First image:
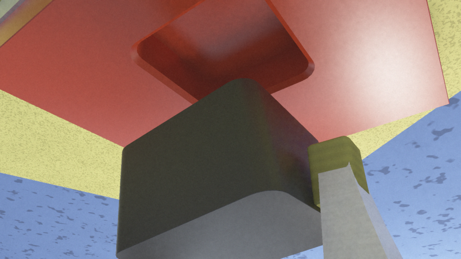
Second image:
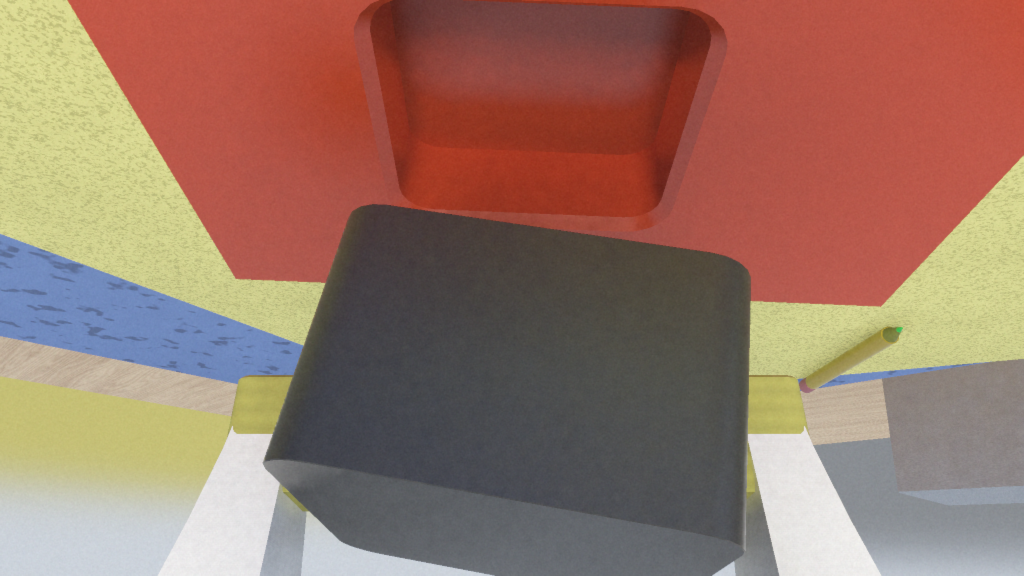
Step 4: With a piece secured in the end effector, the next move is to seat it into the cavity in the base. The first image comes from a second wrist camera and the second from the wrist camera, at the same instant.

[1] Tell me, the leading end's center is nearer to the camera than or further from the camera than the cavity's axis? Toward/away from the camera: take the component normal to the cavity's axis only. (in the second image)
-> Nearer
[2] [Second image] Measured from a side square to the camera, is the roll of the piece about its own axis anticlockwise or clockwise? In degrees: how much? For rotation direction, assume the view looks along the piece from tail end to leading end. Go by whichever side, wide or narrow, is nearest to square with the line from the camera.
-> 3° anticlockwise
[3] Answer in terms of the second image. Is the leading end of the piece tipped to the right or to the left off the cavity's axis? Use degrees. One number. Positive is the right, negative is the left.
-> 8
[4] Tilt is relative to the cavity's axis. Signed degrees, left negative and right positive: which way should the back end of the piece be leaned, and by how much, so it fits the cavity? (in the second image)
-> +8°
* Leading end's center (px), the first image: (226, 149)
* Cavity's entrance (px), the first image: (225, 63)
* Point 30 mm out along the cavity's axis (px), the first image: (228, 133)
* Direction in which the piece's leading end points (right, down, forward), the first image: [-0.14, -0.80, 0.59]
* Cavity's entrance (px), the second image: (534, 135)
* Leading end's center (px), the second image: (539, 324)
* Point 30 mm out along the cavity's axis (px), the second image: (528, 295)
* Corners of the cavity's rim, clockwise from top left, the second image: (361, 6), (722, 20), (655, 227), (402, 216)
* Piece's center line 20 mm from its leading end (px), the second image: (514, 464)
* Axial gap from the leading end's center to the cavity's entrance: 34.9 mm
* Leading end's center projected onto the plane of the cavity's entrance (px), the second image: (544, 133)
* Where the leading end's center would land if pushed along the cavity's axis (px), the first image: (223, 66)
